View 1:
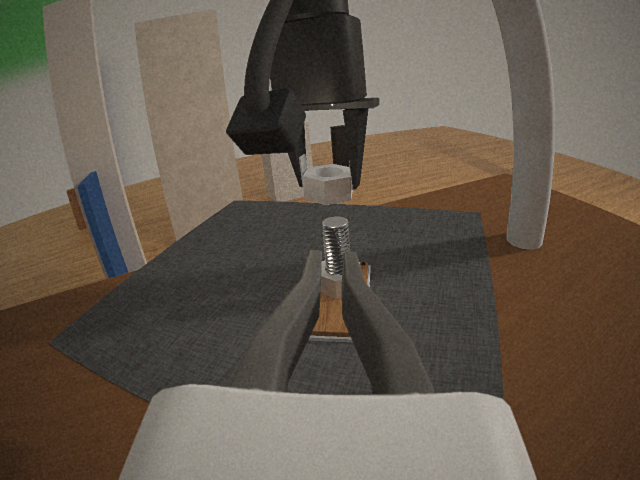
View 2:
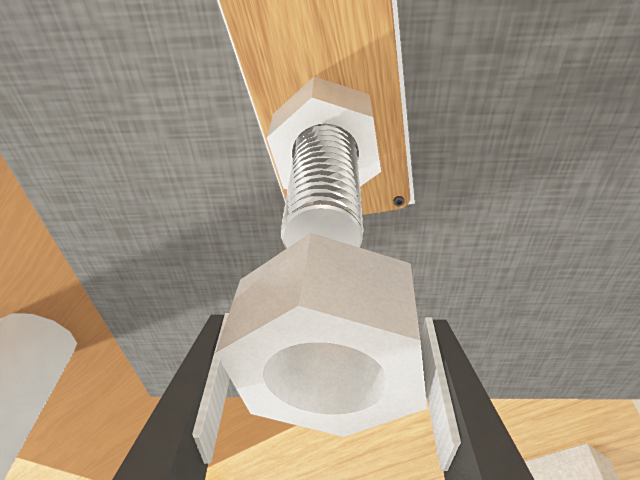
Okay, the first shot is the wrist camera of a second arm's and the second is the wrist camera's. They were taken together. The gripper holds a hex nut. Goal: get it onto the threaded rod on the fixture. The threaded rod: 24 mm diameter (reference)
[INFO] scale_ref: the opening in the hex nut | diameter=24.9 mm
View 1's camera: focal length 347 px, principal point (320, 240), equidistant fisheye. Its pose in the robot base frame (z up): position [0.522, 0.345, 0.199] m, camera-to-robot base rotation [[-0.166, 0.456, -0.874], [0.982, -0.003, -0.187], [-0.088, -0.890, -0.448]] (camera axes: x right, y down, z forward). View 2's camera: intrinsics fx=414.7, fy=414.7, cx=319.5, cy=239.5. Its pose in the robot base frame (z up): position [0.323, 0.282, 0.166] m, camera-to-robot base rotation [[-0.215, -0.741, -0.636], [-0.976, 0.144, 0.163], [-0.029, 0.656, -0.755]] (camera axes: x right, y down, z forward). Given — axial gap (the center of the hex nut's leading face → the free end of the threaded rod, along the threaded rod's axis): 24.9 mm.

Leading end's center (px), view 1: (329, 194)
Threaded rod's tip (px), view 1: (335, 221)
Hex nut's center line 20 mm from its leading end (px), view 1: (328, 172)
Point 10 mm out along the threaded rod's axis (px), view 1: (334, 210)
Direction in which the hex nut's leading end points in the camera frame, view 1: [0.05, 0.86, 0.50]
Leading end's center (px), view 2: (331, 305)
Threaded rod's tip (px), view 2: (322, 238)
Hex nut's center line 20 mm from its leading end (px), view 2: (325, 379)
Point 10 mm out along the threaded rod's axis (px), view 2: (321, 263)
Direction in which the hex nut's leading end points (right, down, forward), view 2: [0.09, -0.62, 0.78]
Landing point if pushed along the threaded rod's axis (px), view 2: (332, 236)
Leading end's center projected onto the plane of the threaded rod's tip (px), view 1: (331, 221)
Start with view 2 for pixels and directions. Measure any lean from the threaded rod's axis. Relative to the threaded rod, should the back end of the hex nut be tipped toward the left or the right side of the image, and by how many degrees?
Toward the right side, 3 degrees
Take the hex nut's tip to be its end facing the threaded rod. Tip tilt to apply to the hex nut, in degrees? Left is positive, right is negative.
+3°
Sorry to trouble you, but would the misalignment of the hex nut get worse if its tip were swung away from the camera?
Yes
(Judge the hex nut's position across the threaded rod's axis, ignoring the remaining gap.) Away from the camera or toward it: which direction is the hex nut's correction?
Away from the camera.
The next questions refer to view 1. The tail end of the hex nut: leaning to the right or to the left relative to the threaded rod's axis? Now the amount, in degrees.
Right, 2 deg
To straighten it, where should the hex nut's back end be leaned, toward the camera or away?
It should be leaned away from the camera.
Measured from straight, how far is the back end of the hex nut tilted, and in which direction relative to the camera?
3°, toward the camera
